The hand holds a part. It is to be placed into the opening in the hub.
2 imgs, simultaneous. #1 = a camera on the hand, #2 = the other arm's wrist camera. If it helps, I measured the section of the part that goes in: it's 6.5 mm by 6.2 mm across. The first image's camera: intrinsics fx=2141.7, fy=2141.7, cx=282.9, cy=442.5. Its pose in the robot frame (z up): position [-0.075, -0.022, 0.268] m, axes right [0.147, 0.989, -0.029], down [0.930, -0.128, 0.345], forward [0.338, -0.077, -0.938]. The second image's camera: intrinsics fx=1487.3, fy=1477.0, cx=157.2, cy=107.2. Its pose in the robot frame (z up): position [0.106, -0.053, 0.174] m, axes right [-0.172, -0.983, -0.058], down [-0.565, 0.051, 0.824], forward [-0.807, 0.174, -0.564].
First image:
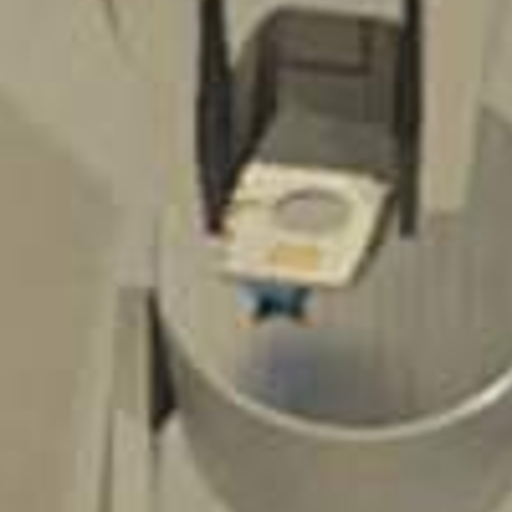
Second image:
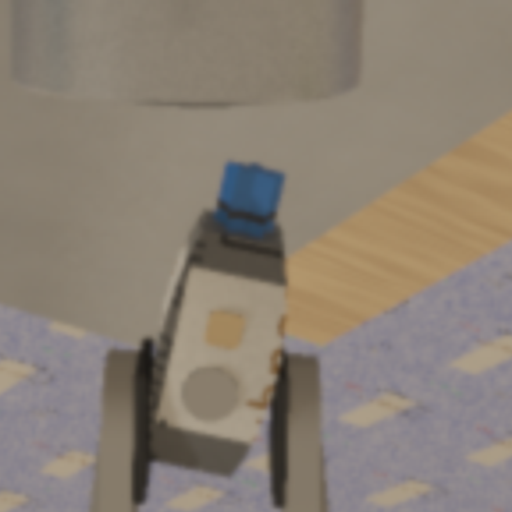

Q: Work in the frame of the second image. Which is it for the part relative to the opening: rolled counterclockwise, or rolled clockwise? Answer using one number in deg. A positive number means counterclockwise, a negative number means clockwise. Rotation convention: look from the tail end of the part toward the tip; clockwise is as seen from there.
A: 0
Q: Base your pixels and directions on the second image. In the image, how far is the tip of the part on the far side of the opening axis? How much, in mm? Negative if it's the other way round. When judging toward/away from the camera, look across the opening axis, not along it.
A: -3
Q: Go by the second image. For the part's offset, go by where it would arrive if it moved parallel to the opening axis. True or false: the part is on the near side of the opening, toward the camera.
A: True
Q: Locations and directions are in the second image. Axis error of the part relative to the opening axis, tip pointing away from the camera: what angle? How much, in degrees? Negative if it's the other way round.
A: 0
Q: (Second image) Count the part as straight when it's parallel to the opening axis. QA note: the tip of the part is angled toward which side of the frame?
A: Right
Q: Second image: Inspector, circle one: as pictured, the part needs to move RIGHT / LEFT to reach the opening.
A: Left
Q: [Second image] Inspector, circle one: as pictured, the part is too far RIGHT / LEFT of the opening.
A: Right
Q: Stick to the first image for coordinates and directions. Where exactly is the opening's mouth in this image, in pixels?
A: (280, 292)
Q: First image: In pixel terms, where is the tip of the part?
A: (268, 274)
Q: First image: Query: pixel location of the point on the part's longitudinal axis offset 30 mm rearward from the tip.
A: (331, 84)
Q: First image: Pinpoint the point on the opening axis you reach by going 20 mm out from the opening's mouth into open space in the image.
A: (272, 179)
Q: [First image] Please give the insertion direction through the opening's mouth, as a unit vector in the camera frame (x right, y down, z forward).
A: [0.03, 0.40, 0.92]
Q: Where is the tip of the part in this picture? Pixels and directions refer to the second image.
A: (256, 168)
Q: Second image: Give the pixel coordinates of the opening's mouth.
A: (251, 88)
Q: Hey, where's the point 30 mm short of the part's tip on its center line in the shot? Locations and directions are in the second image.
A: (197, 430)
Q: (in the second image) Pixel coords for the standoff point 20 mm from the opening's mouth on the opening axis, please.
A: (247, 270)
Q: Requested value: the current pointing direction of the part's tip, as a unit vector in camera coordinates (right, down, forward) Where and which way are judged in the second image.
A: [0.20, -0.96, -0.17]
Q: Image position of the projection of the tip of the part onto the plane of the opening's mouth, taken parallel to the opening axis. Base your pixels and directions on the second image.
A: (258, 92)
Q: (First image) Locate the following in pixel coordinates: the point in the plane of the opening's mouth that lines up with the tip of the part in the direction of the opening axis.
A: (272, 317)
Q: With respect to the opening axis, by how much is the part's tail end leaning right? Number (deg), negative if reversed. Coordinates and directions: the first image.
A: 11
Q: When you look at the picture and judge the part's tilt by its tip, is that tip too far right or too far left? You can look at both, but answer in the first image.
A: The tip is too far left.
